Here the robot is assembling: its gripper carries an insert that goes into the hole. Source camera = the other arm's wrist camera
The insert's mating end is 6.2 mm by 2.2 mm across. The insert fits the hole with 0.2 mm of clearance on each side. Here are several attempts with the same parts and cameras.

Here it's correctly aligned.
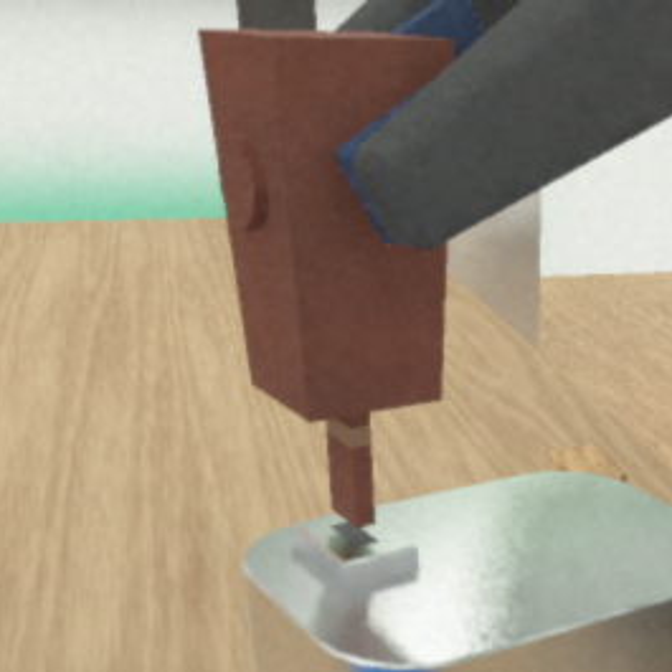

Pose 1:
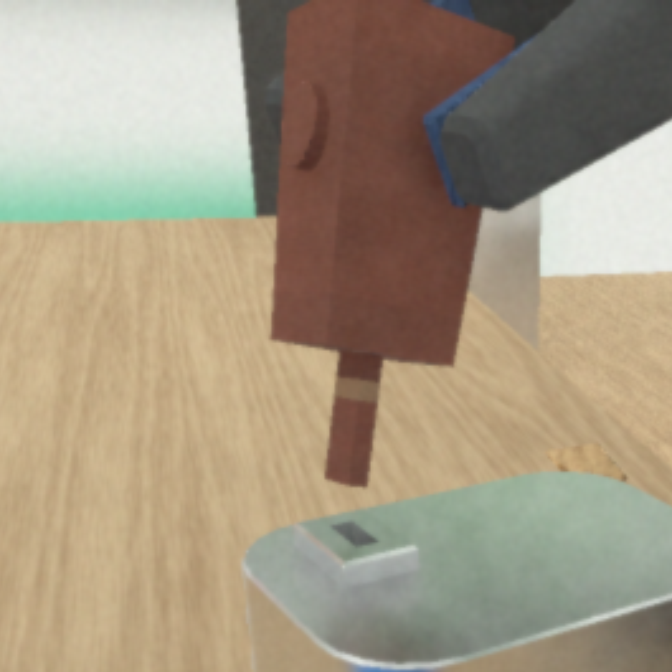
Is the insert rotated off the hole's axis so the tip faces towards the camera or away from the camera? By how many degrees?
Towards, 16.9 deg
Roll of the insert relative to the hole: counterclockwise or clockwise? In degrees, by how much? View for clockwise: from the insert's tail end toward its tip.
Clockwise, 1.2 deg
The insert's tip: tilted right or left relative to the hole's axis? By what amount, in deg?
Left, 10.2 deg
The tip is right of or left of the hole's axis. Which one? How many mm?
Left, 0.6 mm
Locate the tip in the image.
(345, 483)
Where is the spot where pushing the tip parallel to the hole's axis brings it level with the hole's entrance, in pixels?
(348, 528)
